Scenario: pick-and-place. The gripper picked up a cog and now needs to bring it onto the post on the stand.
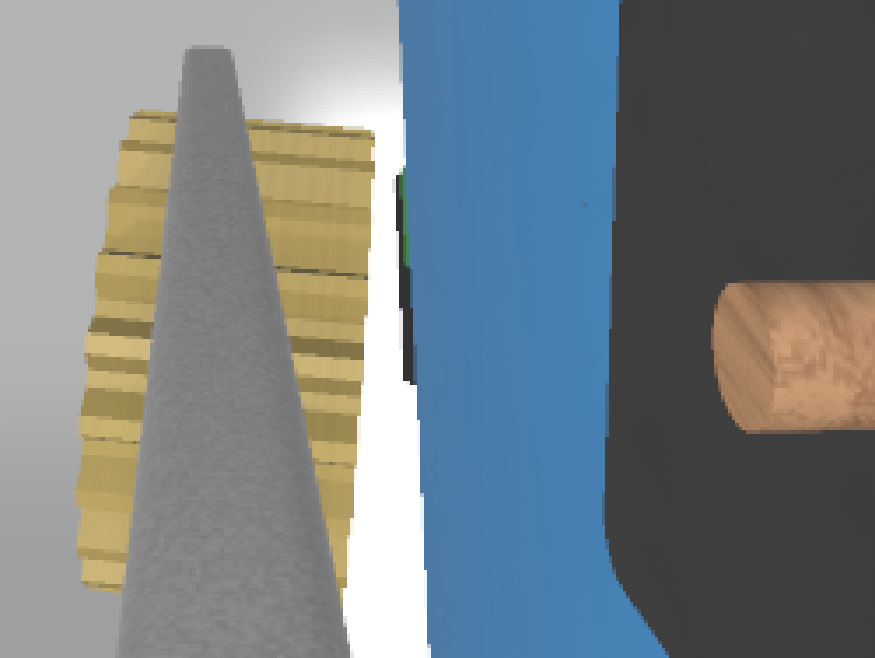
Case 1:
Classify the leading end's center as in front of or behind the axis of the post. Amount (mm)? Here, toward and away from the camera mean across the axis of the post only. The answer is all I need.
0 mm
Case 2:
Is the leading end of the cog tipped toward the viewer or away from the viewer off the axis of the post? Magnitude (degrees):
toward, 8°
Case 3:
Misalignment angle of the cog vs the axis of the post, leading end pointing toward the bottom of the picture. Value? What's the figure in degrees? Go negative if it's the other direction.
+7
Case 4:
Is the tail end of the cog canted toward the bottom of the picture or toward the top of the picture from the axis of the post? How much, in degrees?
up, 7°
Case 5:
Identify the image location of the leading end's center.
(355, 364)
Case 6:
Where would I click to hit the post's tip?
(742, 356)
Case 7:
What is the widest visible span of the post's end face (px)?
151 px
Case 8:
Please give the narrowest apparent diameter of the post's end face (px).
59 px
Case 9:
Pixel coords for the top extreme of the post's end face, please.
(734, 282)
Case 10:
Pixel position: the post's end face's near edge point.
(773, 356)
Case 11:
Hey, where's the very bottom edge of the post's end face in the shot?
(750, 432)
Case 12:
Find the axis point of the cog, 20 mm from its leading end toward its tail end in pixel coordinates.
(142, 342)
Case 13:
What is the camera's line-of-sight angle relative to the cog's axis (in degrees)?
88°
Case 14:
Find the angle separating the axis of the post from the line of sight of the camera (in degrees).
67°
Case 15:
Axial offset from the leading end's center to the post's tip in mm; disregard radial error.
37 mm
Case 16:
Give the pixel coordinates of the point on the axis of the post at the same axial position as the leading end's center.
(355, 363)
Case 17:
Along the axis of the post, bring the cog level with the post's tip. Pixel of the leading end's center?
(742, 357)
